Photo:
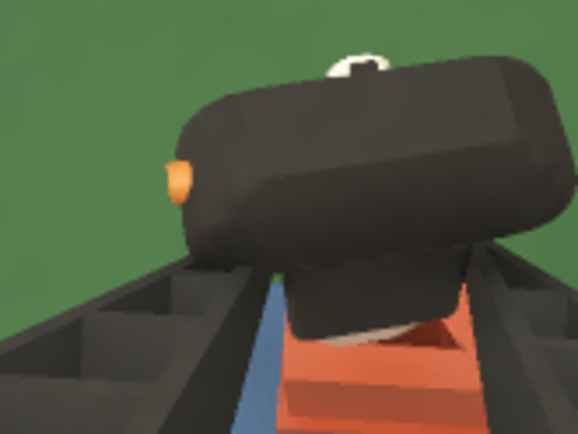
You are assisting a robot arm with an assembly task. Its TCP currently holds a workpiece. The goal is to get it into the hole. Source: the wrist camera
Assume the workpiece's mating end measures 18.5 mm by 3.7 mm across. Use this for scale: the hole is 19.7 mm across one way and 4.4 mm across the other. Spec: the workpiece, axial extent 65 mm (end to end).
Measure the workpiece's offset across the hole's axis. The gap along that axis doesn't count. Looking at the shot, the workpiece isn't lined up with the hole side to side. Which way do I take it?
Right

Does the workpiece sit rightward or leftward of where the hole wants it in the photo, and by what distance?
Leftward, 4.4 mm

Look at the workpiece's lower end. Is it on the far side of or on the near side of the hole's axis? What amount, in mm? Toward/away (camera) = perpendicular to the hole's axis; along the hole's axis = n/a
Near side, 3.6 mm

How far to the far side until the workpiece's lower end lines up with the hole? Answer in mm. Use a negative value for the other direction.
3.6

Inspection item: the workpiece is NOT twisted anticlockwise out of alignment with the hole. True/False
False

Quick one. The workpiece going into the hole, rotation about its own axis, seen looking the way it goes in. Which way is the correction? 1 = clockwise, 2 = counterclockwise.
1

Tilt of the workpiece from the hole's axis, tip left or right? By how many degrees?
0°

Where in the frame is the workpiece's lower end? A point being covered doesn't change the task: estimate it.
(366, 337)

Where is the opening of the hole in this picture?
(396, 329)

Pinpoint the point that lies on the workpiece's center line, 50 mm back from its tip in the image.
(374, 183)

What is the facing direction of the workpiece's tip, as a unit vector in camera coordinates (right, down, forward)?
[0.00, 0.55, 0.84]

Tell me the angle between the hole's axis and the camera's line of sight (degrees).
19°

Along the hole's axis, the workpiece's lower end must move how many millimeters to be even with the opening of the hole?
5.8 mm

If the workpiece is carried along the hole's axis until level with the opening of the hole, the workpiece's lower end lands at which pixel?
(365, 349)

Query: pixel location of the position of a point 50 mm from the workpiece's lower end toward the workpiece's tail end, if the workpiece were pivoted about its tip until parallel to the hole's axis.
(374, 183)
